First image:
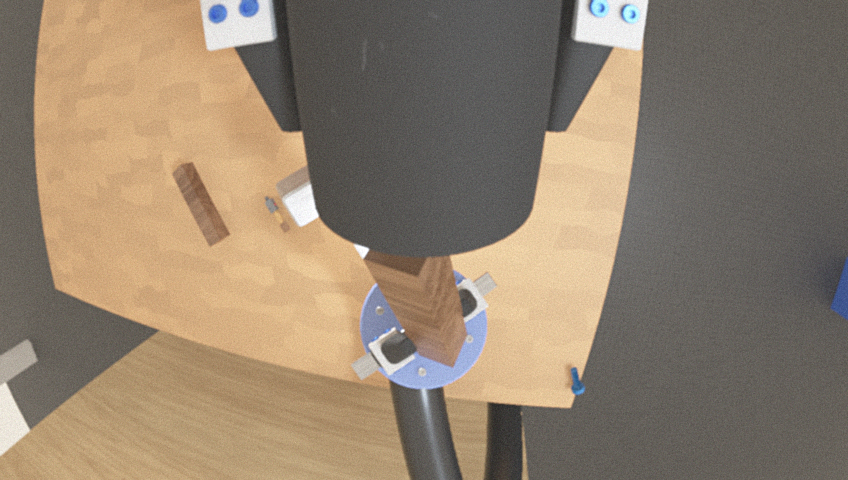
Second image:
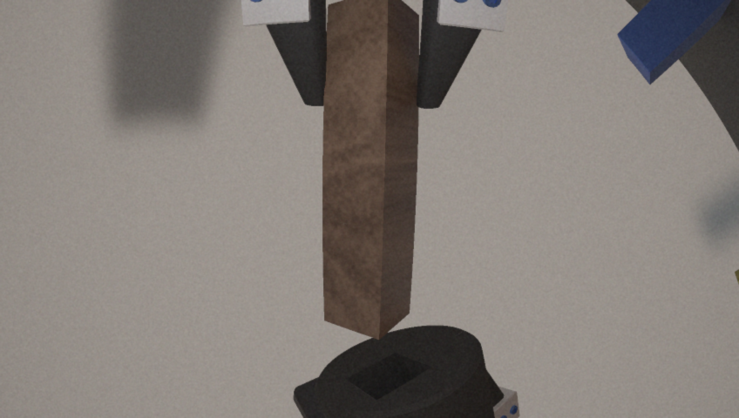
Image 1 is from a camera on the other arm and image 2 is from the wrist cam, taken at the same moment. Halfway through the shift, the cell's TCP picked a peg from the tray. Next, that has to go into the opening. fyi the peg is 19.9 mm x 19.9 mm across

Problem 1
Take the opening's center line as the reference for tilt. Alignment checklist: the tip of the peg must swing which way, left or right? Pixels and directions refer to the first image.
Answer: right
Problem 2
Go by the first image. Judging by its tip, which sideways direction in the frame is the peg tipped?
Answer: Left
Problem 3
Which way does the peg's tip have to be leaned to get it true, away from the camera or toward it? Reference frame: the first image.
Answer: Away
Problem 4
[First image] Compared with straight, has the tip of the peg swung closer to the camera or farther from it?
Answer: closer
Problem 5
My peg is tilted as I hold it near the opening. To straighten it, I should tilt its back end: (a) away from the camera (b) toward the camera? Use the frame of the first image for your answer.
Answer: b
